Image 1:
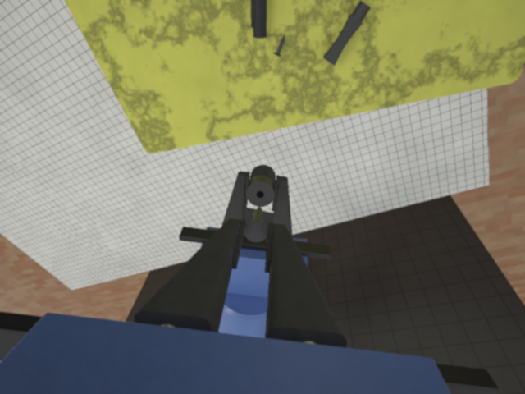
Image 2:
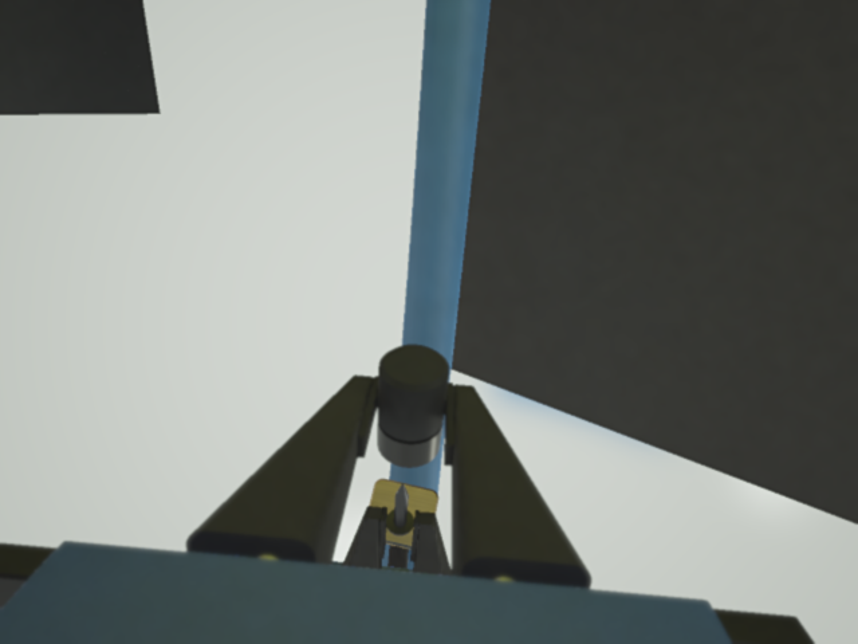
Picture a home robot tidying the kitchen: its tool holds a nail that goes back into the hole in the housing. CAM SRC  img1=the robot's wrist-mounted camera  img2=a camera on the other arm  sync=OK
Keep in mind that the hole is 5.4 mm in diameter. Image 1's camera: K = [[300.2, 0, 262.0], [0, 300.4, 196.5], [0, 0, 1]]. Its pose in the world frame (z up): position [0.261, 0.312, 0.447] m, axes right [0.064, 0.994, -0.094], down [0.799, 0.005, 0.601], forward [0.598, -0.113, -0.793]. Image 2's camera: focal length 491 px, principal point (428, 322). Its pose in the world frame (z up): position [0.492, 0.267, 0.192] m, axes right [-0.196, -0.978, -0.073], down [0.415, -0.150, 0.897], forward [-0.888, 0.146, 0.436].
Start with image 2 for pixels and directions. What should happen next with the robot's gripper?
Swing the nail's tail end 4° towards the camera, pivoting on its leading end. Move the nail 1 mm right and 11 mm towards the camera. Then push it straight in.
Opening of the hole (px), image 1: (260, 194)
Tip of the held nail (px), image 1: (259, 206)
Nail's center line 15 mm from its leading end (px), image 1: (257, 220)
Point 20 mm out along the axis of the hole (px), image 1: (257, 209)
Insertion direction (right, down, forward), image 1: [0.07, -0.47, 0.88]
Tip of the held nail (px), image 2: (402, 484)
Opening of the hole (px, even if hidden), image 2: (408, 442)
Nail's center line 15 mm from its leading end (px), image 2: (401, 506)
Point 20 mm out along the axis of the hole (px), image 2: (405, 484)
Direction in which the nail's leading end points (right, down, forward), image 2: [0.08, -0.78, -0.63]
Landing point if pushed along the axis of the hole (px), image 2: (407, 414)
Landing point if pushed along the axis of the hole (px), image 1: (263, 179)
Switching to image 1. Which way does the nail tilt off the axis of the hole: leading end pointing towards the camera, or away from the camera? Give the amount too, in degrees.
4° away
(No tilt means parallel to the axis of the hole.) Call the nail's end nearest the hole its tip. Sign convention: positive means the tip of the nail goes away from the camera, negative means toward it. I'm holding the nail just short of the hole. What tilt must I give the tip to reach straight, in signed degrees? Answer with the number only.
-4
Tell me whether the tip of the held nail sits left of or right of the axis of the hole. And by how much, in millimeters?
1 mm right
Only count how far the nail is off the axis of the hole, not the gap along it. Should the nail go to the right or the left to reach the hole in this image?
The left
